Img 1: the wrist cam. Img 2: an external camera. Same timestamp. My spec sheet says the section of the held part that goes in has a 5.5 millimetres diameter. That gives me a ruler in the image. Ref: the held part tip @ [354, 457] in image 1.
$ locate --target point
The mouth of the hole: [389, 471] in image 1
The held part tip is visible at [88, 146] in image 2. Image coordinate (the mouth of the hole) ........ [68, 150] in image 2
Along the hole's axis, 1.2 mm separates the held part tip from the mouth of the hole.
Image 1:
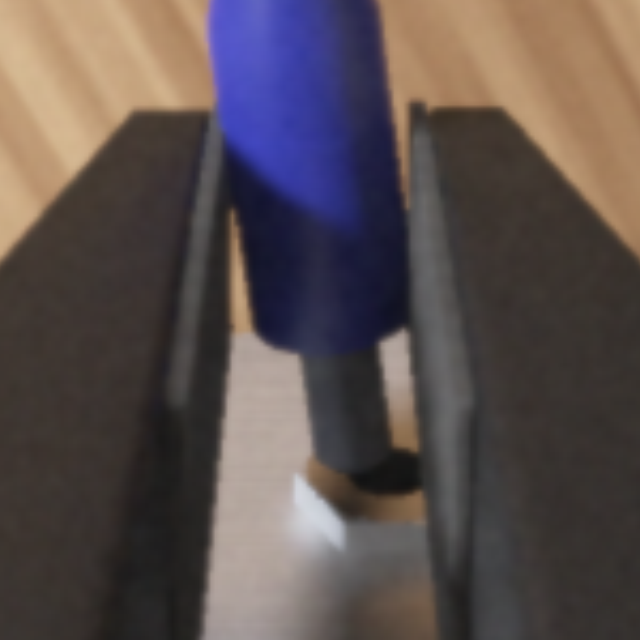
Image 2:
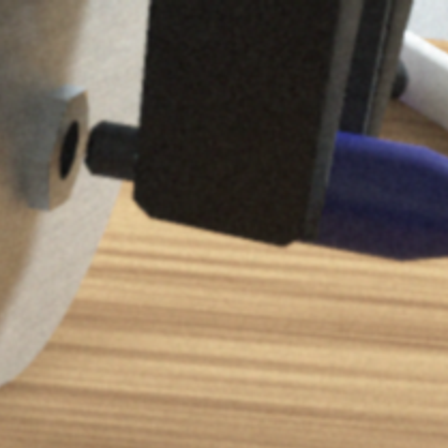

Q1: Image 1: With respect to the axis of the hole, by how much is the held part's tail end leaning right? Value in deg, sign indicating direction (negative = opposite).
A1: -7
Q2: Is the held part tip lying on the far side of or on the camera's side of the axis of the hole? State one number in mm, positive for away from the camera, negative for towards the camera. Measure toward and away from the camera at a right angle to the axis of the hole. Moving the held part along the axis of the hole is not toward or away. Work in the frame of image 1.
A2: -0.3
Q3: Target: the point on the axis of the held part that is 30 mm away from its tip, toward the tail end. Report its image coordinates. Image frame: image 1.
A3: [297, 42]
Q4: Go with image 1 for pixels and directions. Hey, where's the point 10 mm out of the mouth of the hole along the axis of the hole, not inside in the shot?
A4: [390, 339]
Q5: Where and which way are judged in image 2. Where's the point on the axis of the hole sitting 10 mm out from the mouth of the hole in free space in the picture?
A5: [166, 170]
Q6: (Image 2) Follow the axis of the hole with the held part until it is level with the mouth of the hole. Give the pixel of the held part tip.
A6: [76, 143]
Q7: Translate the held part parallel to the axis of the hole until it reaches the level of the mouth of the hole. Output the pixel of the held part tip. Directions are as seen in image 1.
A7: [354, 473]
